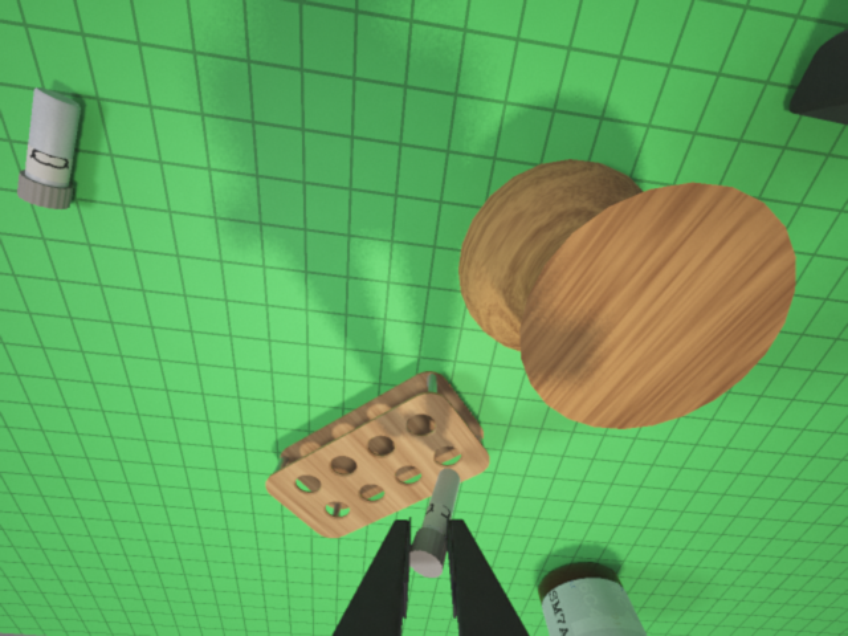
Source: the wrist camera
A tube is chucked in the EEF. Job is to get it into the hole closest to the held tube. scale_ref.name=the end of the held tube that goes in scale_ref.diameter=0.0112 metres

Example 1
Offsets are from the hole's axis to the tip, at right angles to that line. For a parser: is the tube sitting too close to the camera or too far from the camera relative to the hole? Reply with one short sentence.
It is too close to the camera.

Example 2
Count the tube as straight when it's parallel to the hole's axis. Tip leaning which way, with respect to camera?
Away from the camera.

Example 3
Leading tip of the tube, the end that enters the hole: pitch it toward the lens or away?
Toward the lens

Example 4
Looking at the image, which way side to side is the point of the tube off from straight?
Right

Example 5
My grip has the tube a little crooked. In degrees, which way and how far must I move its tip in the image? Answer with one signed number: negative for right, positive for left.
17°
